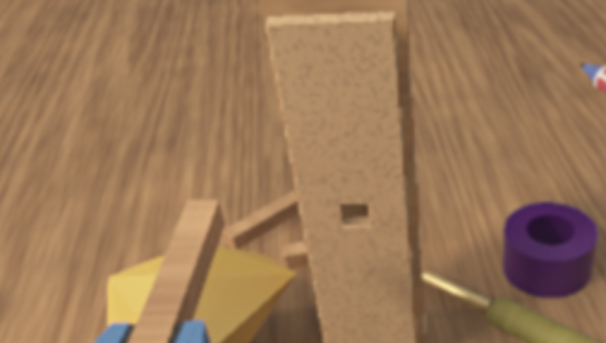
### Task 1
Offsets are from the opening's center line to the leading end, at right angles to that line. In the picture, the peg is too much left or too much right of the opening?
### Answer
Too much left

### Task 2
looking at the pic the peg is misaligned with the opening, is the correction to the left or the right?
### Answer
to the right

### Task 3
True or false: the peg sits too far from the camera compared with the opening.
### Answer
False

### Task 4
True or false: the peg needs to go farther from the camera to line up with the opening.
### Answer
True
